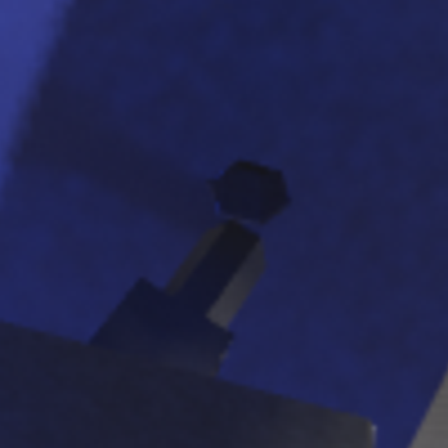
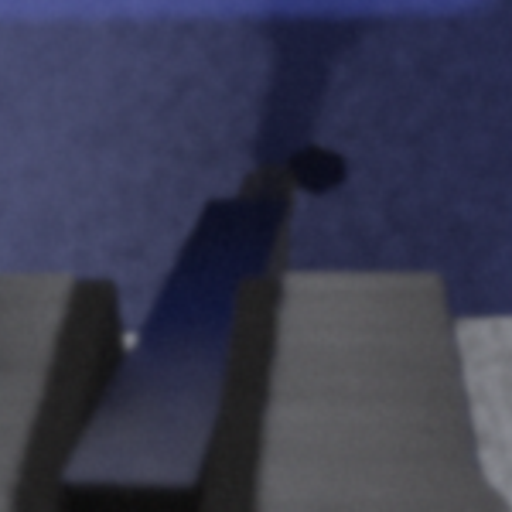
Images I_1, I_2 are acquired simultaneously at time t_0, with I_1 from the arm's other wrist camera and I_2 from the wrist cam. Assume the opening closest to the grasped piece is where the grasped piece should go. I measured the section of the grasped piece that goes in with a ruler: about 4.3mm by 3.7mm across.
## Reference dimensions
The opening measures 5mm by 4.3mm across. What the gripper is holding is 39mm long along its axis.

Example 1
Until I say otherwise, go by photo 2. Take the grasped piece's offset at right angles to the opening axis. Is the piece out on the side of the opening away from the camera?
Yes

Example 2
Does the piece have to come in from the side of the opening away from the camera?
Yes

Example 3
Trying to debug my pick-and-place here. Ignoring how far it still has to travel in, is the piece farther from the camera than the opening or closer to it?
Farther

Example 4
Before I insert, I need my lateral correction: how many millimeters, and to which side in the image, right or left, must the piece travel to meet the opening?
3.1 mm, right

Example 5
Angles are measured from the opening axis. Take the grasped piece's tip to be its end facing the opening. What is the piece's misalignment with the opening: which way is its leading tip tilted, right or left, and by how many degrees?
Right, 7 degrees

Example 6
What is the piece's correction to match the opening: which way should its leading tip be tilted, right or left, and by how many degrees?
Left, 7 degrees

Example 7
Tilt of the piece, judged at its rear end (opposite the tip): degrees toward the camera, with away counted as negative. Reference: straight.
20°
